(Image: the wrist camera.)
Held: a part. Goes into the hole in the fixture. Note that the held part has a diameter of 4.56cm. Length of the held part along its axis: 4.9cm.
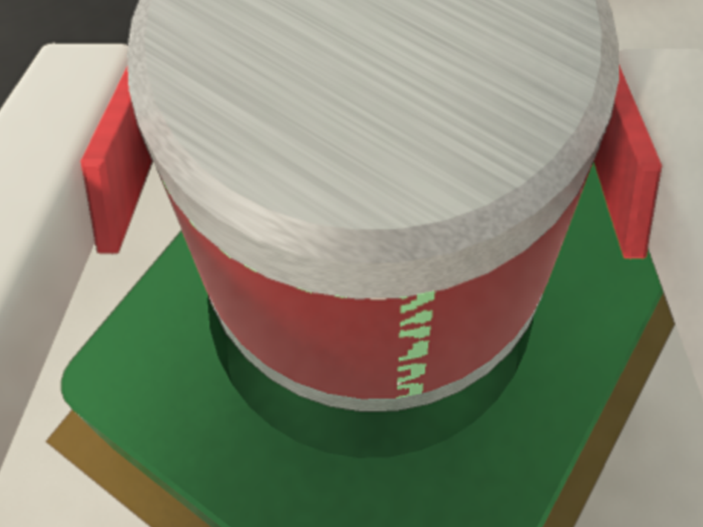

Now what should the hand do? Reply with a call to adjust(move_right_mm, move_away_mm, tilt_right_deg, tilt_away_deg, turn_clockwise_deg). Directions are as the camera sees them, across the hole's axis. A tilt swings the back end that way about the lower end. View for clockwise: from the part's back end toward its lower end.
adjust(-0.8, 0.7, 0, 0, 0)
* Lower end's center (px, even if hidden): [376, 238]
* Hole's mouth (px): [371, 284]
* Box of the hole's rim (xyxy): [207, 141, 533, 457]
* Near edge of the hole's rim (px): [375, 457]
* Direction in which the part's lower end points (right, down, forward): [-0.01, 0.58, 0.82]
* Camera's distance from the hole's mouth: 14.9 cm
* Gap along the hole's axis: 18.6 mm
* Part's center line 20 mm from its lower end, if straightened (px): [375, 169]
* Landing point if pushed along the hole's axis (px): [377, 288]
